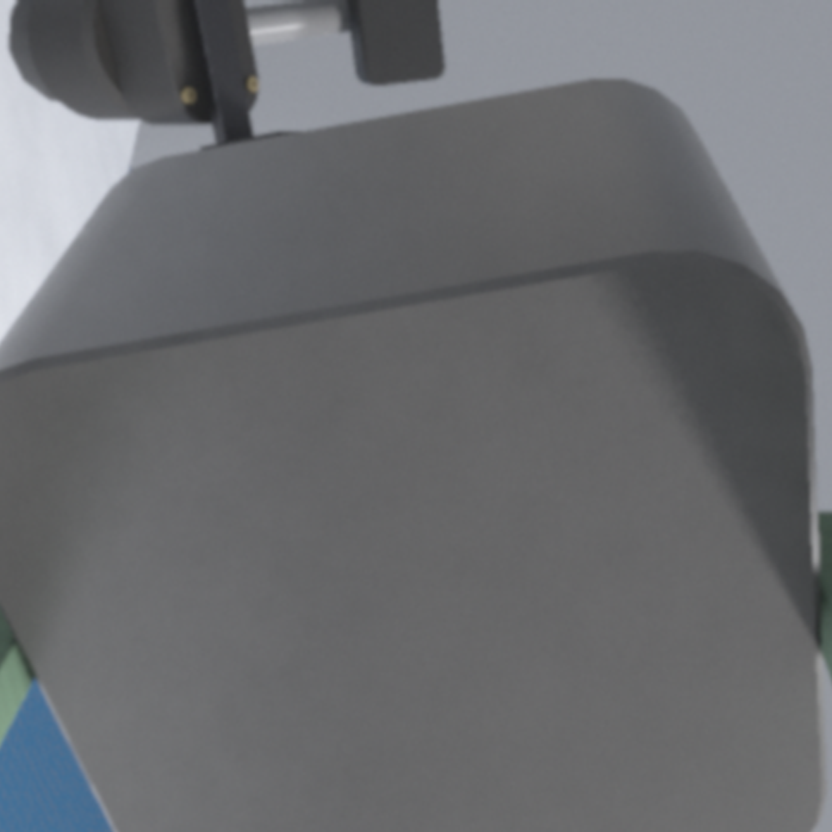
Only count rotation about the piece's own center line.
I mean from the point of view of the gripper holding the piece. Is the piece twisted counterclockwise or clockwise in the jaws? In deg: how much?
8° counterclockwise
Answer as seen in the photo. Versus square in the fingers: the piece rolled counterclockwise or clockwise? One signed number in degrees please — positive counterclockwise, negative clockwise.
8
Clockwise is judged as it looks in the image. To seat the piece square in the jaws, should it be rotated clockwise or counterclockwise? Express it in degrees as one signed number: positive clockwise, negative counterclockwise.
8
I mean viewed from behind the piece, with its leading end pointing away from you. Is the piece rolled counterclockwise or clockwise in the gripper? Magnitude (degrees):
8° counterclockwise
